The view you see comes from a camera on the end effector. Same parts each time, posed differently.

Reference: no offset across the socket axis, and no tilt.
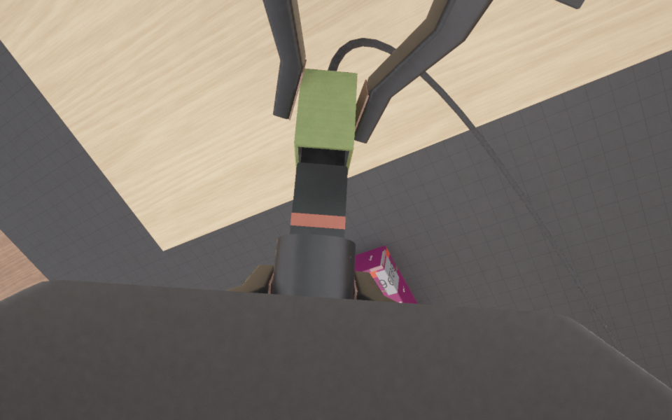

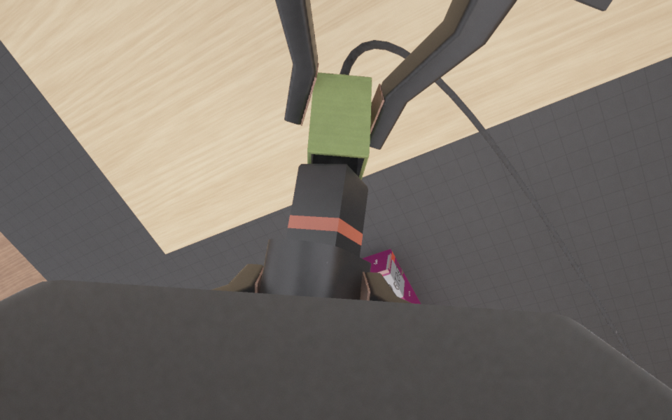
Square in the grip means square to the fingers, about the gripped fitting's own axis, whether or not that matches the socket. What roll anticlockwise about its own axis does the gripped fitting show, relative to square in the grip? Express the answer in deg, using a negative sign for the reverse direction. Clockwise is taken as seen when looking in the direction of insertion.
+24.7

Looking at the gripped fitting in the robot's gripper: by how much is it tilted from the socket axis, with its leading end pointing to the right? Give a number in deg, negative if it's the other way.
+4.6
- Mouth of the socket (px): (335, 170)

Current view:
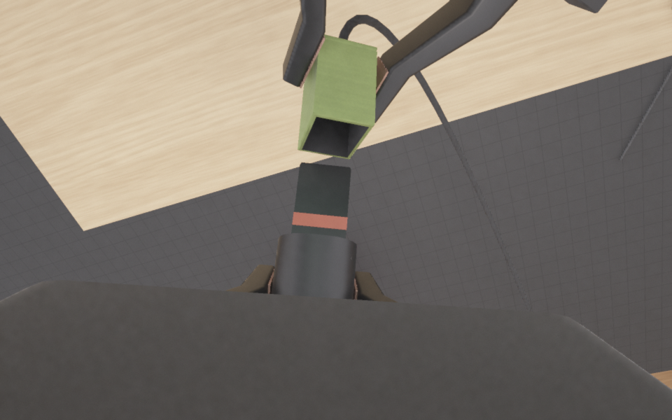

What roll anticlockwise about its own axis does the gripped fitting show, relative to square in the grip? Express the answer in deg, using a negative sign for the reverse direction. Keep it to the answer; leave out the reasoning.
0.0

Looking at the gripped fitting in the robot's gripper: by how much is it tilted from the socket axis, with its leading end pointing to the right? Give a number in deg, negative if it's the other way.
+1.5
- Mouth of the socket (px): (333, 139)

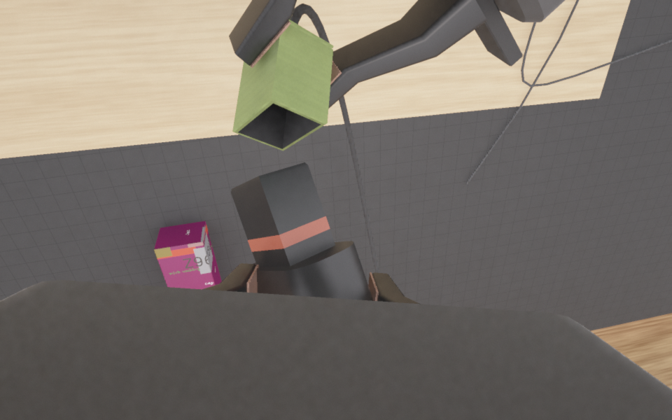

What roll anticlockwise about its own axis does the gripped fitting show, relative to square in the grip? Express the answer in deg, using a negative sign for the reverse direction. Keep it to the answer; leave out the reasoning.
-34.0

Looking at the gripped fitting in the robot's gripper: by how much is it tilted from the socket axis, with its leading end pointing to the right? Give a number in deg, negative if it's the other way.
-26.1
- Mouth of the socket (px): (278, 128)

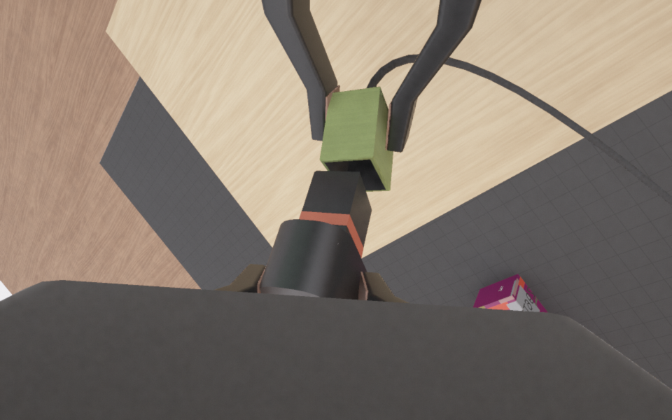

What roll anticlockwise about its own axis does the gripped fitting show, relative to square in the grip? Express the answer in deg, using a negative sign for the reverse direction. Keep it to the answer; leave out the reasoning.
+19.1

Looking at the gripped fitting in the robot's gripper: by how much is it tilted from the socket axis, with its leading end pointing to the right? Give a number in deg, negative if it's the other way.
+6.4
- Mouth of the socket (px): (356, 176)

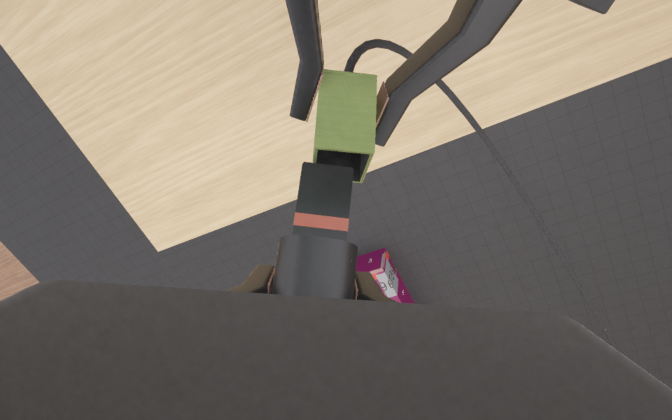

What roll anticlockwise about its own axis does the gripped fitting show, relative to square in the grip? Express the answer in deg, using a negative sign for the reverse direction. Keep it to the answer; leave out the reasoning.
0.0

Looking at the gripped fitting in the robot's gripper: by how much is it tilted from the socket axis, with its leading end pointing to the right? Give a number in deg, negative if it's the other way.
+2.6
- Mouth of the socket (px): (340, 166)

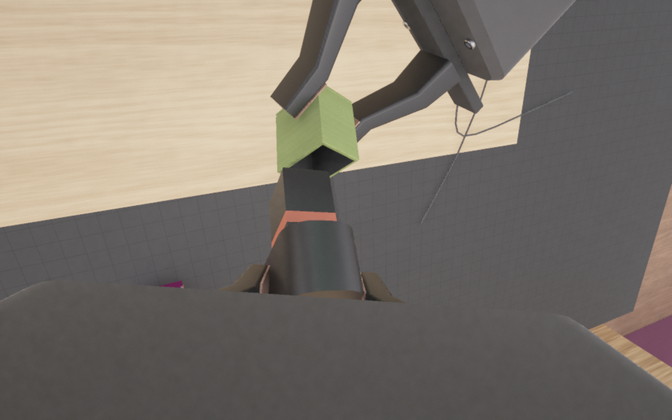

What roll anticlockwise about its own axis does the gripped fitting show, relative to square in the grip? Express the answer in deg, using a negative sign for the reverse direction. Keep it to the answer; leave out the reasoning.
-14.8

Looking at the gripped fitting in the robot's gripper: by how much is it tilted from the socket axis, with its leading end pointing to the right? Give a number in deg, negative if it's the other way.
-2.9
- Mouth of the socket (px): (318, 166)

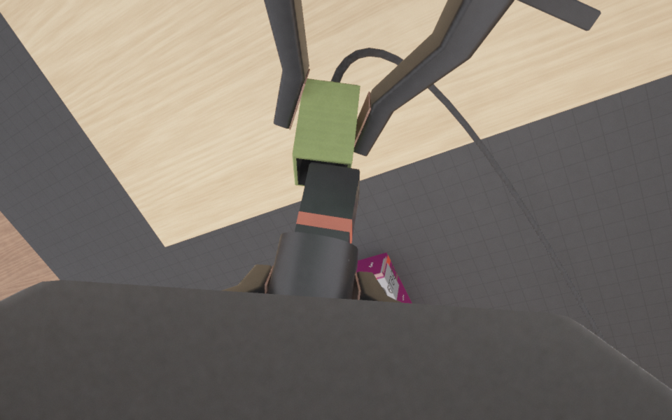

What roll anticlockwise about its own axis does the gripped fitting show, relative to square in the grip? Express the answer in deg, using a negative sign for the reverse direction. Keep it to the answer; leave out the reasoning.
+6.0

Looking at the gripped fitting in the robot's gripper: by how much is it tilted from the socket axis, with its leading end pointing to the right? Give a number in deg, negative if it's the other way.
+3.9
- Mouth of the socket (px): (321, 175)
